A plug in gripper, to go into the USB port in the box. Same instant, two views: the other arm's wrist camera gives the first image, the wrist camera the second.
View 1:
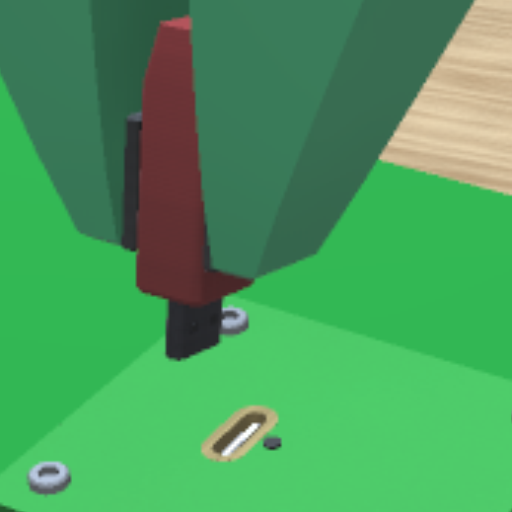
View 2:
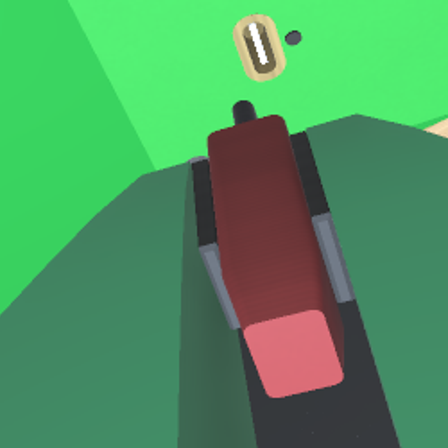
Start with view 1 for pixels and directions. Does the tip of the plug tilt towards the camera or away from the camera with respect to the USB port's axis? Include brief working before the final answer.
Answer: If it were straight, the plug would be seen about 56° from end-on
It's seen about 70° from end-on
Its back end leans 70 - 56 = 14° away from the camera, so its tip points towards the camera
Final answer: towards
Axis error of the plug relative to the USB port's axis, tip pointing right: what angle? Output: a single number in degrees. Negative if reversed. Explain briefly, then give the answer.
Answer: Tip at (193, 350)
10 mm back along its center line: (197, 260)
If it were straight, that would be at (185, 270)
The difference has a component of 11.9 px right
At about 9.65 px/mm, that's 11.9 / 9.65 = 1.2 mm
Its back end leans asin(1.2 / 10) = 7° that way, so its tip points left
Final answer: -7
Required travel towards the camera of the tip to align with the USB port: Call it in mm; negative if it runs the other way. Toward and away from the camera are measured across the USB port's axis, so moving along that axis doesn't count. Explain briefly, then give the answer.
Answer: View 1: tip at (193, 350), USB port at (239, 433)
View 2: tip at (249, 129), USB port at (259, 48)
Let g be the gap along the axis, d the offset away from view 1's camera, and s the offset to the right in view 1
s ≈ -4.2 mm
In view 1 it looks 9.2 mm out along the axis: 0.81 g + 0.58 d + 0.01 s = 9.2
In view 2 it looks 8.4 mm out along the axis: 0.67 g - 0.6 d - 0.44 s = 8.4
Solving: g = 10.7 mm, d = 1.0 mm
Final answer: 1.0
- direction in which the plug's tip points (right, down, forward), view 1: [-0.08, 0.93, 0.35]
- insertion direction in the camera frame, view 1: [0.01, 0.82, 0.57]
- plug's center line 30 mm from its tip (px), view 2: (285, 311)
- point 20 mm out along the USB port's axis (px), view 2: (301, 168)
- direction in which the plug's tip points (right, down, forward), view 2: [0.01, -0.51, 0.86]
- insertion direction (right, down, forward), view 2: [-0.12, -0.69, 0.71]
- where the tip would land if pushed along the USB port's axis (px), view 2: (231, 69)
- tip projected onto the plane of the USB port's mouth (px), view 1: (200, 431)
